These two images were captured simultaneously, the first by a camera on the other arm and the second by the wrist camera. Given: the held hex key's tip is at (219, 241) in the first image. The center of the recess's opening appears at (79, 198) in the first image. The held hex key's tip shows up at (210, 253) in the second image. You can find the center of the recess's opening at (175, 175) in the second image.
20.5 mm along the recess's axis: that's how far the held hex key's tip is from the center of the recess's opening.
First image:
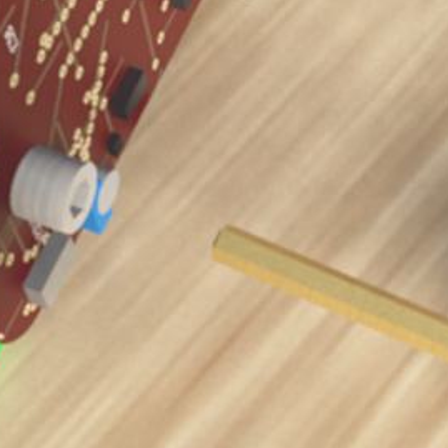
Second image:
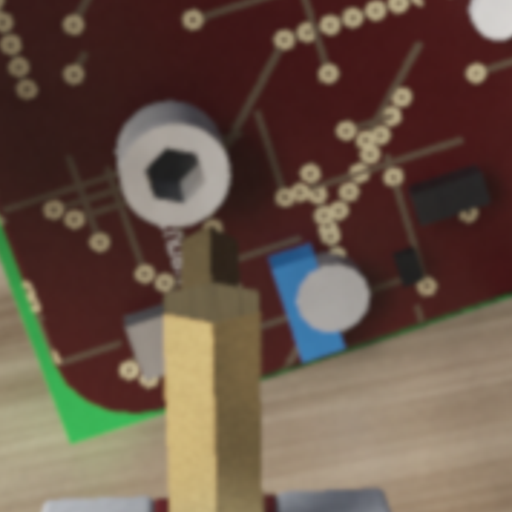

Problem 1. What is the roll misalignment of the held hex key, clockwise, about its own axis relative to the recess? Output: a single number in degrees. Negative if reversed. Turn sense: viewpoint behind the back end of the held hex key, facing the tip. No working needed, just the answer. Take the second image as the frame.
16

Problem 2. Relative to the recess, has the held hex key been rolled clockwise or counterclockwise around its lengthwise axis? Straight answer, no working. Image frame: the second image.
Clockwise

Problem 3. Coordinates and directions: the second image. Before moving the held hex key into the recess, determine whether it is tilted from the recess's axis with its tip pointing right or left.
Right

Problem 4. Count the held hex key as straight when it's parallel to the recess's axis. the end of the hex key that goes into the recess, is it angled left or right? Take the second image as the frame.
right

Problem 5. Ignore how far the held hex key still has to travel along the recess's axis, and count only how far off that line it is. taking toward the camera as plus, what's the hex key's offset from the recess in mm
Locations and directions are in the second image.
-1.0 mm

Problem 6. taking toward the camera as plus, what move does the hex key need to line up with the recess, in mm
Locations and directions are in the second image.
+1.0 mm
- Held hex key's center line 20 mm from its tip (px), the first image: (348, 296)
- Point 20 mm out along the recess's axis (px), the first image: (211, 244)
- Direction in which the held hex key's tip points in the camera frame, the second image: [-0.11, -0.33, 0.94]
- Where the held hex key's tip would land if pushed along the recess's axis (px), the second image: (192, 181)
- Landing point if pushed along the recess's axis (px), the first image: (85, 194)
